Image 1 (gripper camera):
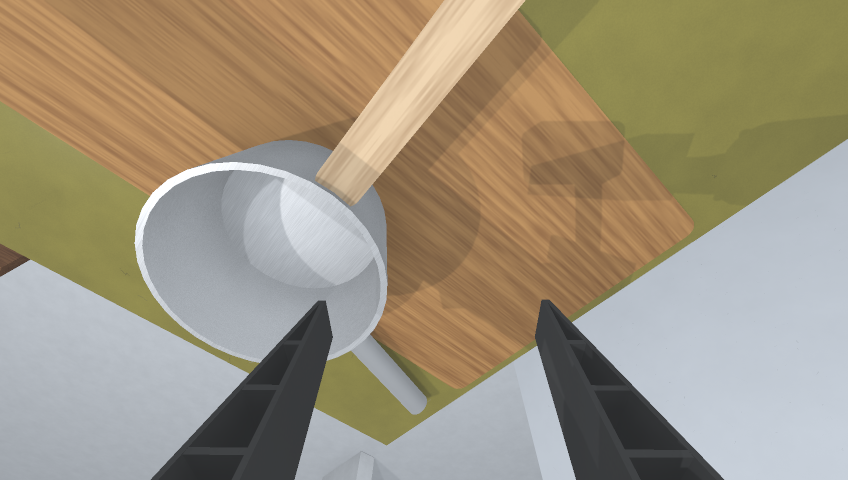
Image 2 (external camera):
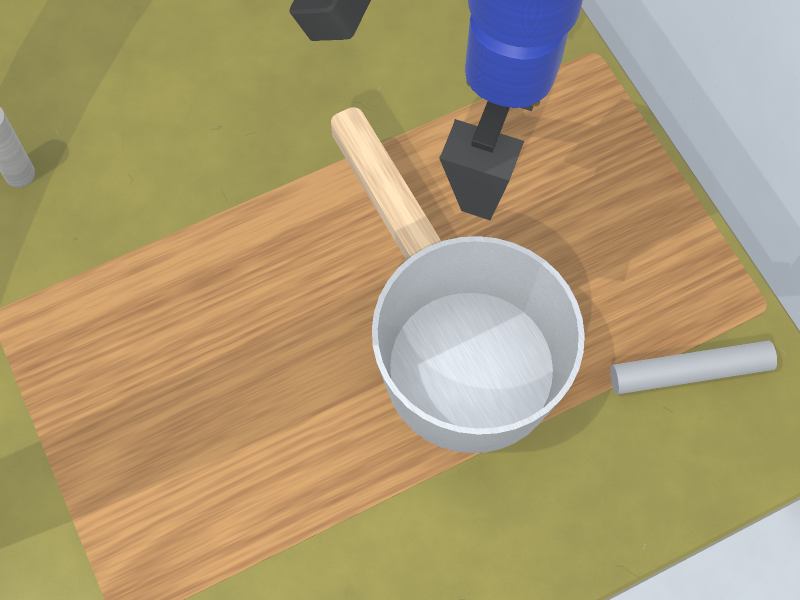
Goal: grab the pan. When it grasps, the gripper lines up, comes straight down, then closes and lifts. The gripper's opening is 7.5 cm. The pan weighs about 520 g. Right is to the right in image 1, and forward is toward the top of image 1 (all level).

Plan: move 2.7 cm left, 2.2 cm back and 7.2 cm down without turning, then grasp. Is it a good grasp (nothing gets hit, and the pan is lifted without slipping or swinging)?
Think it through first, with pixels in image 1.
Open fingertips: (317, 260) and (449, 259)
Their height above the table: 4.6 cm
Way in: clear.
The fingers overlap it by 2.0 cm from their tips.
Width at the pads: 0.5 cm
Once gripped, the pads press on it head-on.
Weight: about 520 g
Center of mass: (296, 234), 5.6 cm horizontally from the middle of where it's gripped
The pads can hold that.
Answer: Yes

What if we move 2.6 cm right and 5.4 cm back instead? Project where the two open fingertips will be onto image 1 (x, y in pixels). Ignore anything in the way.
(404, 414) and (578, 414)

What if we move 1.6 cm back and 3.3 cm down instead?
(351, 296) and (513, 295)

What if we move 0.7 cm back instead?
(332, 334) and (534, 334)

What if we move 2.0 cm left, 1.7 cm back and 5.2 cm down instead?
(320, 274) and (467, 273)
